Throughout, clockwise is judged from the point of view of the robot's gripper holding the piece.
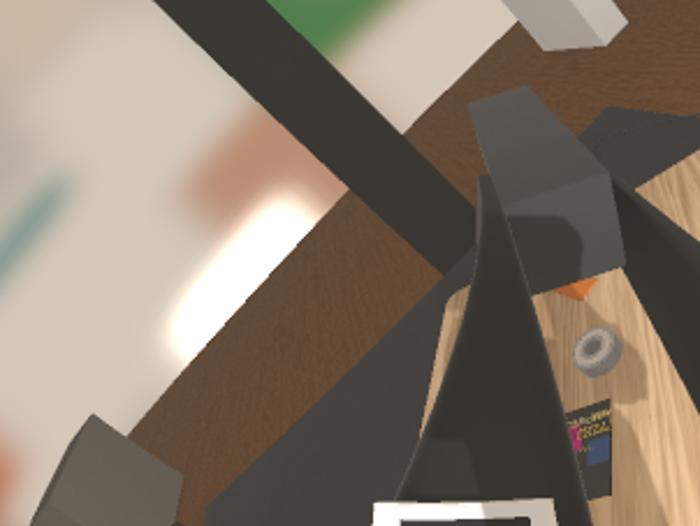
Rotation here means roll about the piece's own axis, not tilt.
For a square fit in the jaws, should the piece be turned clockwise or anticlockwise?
clockwise
